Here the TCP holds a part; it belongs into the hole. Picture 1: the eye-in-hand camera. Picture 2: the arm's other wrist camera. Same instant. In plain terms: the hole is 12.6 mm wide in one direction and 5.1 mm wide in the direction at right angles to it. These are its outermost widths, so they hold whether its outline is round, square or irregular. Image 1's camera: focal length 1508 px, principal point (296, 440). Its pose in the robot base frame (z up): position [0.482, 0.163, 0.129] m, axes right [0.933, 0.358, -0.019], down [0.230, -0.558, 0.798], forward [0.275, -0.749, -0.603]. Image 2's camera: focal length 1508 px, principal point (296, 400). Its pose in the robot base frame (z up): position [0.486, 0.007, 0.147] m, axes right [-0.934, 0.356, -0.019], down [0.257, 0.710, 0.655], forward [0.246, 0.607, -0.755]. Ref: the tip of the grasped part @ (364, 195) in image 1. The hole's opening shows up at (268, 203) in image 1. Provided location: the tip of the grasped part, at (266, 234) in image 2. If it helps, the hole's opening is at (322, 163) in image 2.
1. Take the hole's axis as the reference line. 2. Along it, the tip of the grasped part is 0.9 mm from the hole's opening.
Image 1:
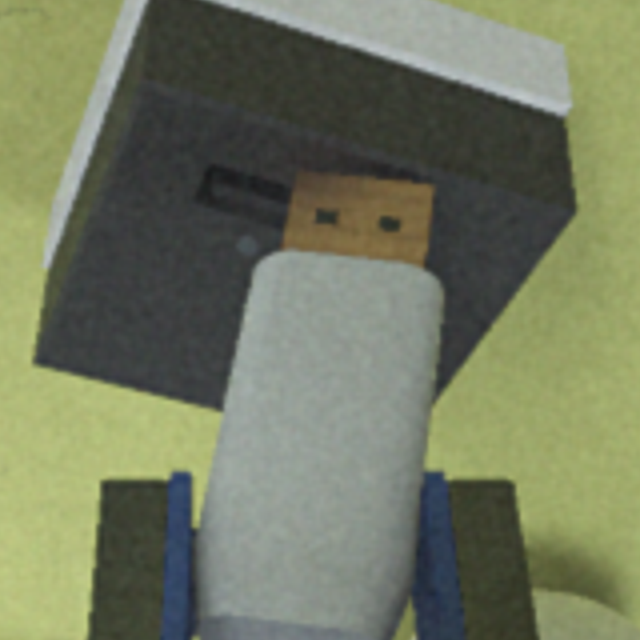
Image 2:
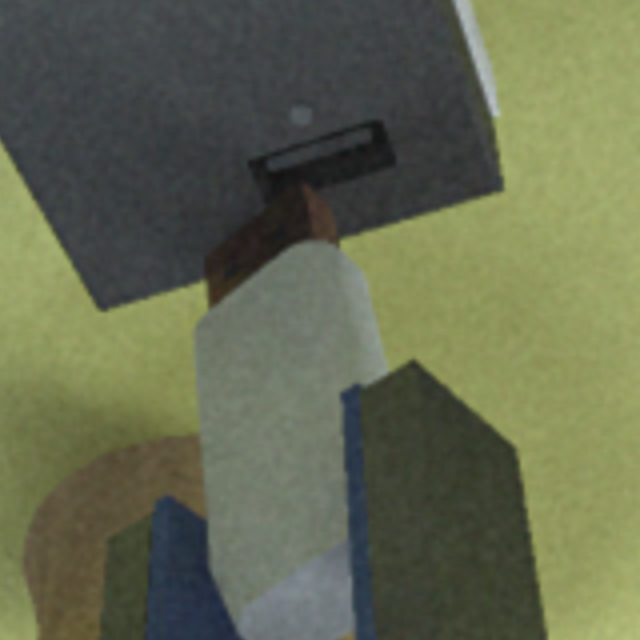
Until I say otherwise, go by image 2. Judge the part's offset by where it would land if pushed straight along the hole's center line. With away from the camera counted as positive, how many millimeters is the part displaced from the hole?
7 mm
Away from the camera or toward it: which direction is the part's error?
Away from the camera.
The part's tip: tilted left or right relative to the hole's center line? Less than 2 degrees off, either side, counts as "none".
left
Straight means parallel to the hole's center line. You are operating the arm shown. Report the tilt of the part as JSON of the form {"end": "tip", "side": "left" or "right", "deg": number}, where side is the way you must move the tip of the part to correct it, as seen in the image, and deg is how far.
{"end": "tip", "side": "right", "deg": 7}
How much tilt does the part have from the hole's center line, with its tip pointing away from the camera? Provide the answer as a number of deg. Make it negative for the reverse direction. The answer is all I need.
3
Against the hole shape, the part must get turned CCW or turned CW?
CW
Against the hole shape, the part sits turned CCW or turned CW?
CCW
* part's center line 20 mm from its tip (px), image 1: (336, 364)
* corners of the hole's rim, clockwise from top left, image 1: (209, 162), (345, 203), (323, 241), (191, 203)
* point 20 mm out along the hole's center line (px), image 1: (260, 378)
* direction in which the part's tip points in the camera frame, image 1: [0.14, -0.76, 0.63]
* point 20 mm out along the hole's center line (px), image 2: (321, 300)
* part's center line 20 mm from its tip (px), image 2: (287, 365)
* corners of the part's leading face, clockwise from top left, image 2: (201, 258), (300, 178), (332, 209), (234, 287)
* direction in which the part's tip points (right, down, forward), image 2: [-0.10, -0.62, 0.78]
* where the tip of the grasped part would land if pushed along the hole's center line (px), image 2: (267, 228)
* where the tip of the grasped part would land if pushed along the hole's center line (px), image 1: (364, 188)
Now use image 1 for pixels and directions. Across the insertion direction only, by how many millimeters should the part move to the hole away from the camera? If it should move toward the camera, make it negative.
+2 mm
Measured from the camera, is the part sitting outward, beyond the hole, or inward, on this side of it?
Inward
